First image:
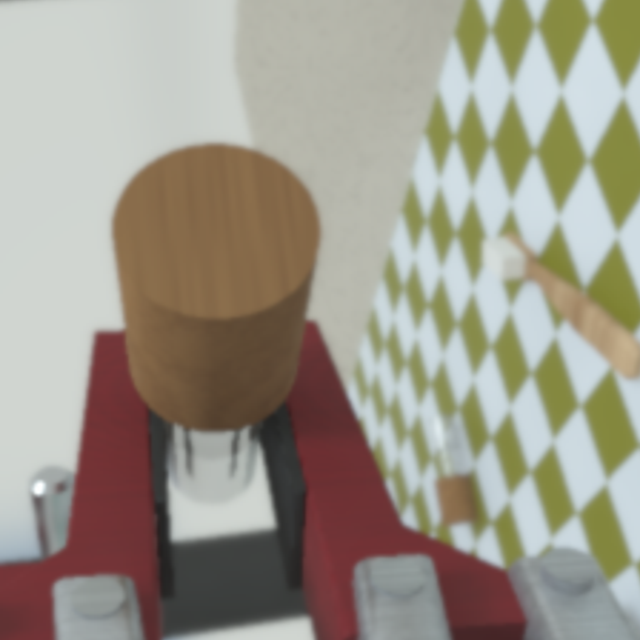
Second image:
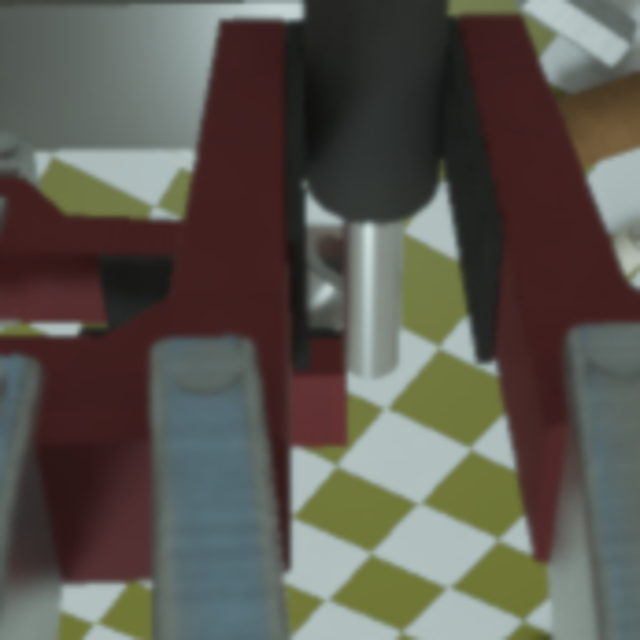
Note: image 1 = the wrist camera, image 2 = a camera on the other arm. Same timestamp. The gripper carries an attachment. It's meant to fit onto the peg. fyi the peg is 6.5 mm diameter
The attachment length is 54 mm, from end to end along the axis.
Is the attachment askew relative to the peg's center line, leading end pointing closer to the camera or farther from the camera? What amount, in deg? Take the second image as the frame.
0°
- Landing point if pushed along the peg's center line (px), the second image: (338, 234)
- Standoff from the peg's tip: 3.6 mm
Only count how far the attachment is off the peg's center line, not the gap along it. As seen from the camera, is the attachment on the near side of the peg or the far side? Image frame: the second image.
far
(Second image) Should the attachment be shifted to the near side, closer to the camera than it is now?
Yes
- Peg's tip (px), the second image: (371, 364)
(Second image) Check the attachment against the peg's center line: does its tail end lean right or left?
Left
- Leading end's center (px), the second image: (339, 255)
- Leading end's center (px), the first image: (211, 463)
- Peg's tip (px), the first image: (51, 474)
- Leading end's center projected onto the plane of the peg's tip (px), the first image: (211, 484)
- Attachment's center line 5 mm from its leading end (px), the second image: (319, 280)
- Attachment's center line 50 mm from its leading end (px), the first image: (215, 255)
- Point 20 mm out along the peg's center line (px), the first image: (34, 351)
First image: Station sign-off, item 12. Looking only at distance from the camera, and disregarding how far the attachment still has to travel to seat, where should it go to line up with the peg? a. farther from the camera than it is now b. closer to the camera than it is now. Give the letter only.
a
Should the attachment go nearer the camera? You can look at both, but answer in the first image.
No
